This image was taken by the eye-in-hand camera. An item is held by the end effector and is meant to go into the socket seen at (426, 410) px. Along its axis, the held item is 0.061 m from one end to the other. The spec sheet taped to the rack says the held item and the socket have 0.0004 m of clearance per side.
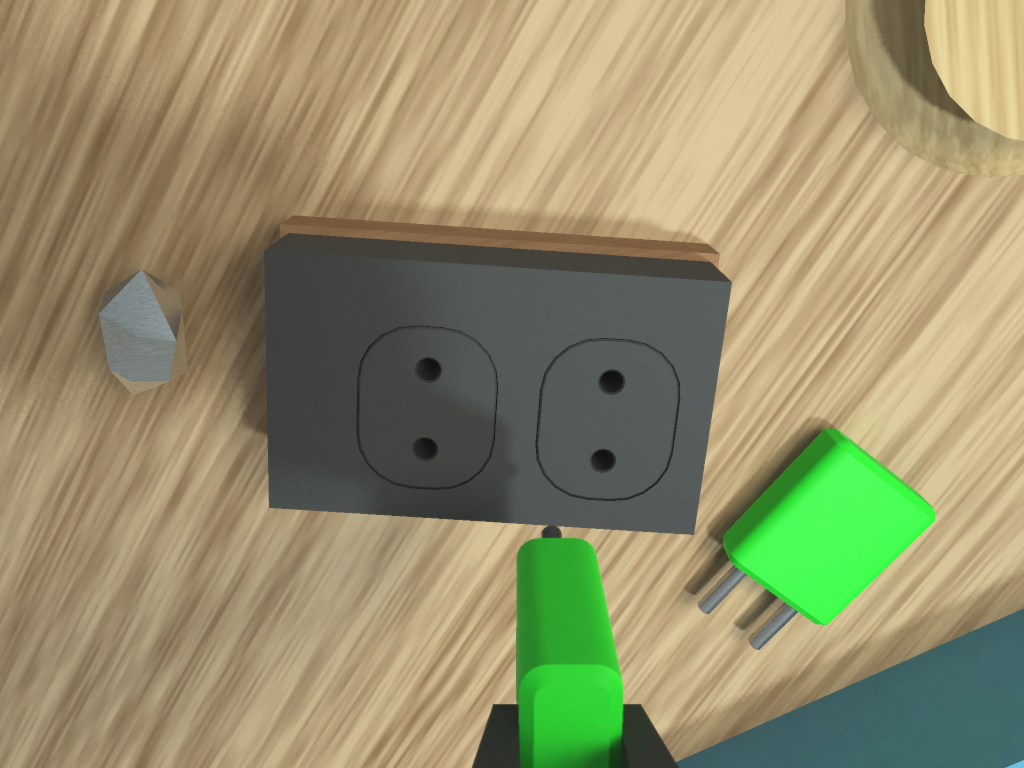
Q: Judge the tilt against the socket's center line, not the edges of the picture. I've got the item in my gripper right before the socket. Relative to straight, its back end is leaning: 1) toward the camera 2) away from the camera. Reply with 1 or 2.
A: 1
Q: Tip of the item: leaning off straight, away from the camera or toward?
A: Away
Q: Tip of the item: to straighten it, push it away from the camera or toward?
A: Toward
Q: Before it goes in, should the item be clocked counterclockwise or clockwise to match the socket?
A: clockwise
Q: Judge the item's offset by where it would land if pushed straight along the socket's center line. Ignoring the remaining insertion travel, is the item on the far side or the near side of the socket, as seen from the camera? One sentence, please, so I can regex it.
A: It is on the far side.
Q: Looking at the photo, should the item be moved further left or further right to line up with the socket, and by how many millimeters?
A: Further left, 29.1 mm
